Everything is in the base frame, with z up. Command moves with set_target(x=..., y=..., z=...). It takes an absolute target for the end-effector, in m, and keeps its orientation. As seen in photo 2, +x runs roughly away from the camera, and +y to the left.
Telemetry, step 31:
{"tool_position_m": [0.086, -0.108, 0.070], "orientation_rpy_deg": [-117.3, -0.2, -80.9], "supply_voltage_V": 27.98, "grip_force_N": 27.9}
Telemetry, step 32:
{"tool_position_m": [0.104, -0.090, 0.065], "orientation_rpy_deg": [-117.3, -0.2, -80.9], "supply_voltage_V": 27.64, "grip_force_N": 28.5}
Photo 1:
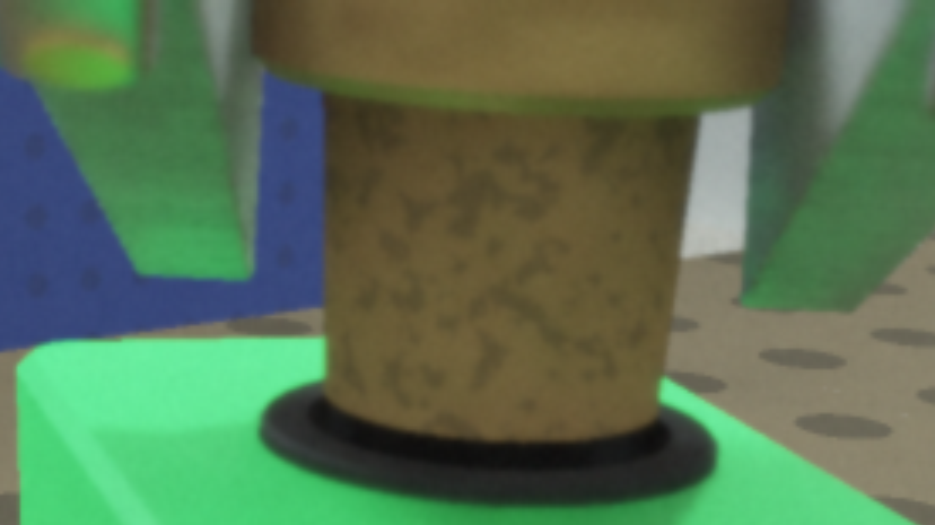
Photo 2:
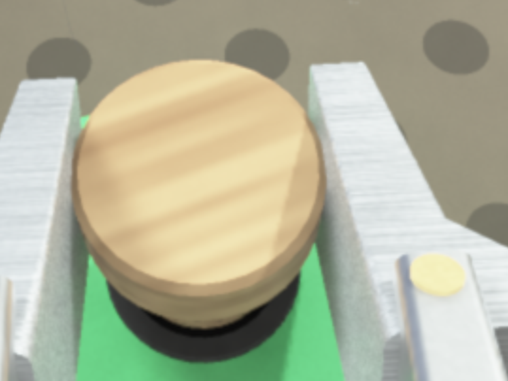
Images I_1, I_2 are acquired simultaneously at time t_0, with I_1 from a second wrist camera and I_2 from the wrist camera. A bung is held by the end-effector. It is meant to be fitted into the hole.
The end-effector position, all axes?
[0.104, -0.090, 0.065]

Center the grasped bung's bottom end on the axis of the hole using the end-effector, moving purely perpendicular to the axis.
set_target(x=0.104, y=-0.090, z=0.065)

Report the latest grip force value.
28.5 N

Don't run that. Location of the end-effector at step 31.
[0.086, -0.108, 0.070]
